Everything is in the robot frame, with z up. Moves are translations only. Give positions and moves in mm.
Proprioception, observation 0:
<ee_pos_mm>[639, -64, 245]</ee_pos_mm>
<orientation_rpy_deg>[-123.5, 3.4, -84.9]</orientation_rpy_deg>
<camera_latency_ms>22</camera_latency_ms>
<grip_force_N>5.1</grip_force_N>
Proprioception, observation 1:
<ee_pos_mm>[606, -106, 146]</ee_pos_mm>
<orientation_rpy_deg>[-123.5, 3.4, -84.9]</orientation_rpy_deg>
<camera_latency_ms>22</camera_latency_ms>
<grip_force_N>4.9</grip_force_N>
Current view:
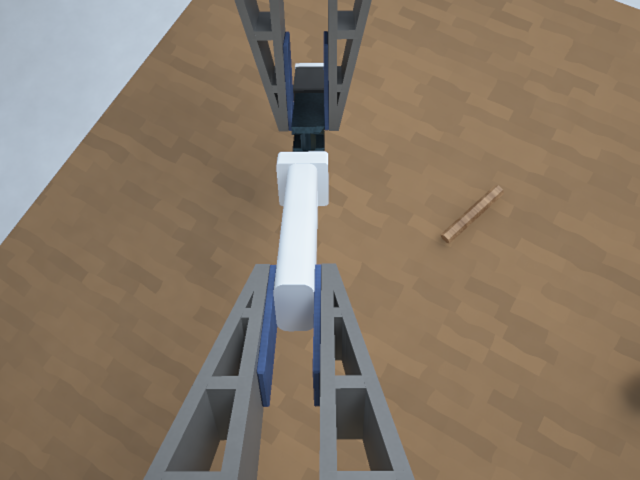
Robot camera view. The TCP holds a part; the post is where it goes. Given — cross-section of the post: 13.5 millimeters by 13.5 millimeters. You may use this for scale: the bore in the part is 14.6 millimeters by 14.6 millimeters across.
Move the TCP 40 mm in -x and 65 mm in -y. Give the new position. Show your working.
Now at [606, -106, 146]
Move by [-40, -65, 0]
x: 606 - 40 = 566
y: -106 - 65 = -171
z: 146 + 0 = 146
Final answer: [566, -171, 146]

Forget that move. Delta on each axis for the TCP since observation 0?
[-33, -42, -99]

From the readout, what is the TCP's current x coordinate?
606 mm
